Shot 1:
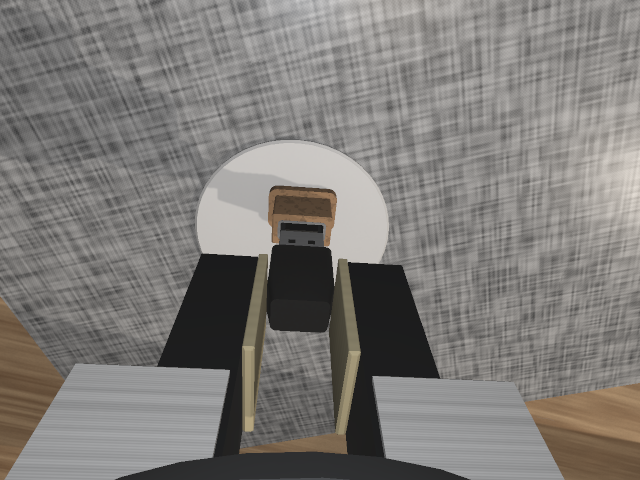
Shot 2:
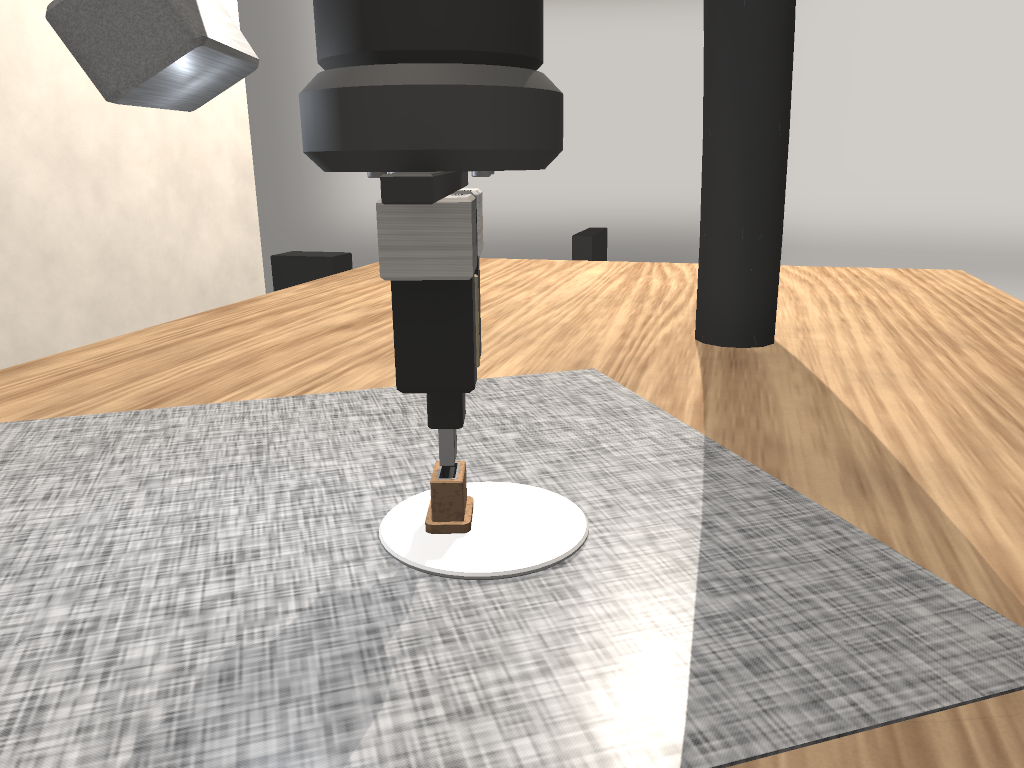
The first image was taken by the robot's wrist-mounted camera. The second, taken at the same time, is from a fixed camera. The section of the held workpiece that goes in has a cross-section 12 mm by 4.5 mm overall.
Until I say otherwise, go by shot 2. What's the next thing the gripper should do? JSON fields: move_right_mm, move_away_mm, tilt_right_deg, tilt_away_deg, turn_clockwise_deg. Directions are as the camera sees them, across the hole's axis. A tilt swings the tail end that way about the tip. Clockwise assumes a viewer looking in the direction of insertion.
{"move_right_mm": -0.1, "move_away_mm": 0.0, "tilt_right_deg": 0, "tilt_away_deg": 0, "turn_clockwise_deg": 0}
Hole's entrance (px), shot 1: (301, 231)
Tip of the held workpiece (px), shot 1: (301, 238)
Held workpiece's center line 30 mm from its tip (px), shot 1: (299, 306)
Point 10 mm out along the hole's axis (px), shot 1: (301, 249)
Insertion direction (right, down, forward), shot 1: [-0.03, -0.51, 0.86]
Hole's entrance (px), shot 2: (448, 470)
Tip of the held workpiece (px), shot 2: (448, 458)
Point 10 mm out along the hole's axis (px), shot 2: (447, 439)
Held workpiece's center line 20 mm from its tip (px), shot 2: (446, 396)
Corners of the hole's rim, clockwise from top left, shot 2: (442, 463), (457, 463), (455, 478), (438, 478)
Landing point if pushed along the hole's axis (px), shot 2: (449, 470)
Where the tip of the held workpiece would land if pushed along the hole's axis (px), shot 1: (301, 231)

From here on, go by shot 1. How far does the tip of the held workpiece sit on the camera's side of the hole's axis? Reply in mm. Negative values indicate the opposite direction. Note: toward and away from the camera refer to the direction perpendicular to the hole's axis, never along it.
0

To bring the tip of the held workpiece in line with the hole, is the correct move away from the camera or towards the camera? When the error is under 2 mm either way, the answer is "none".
none
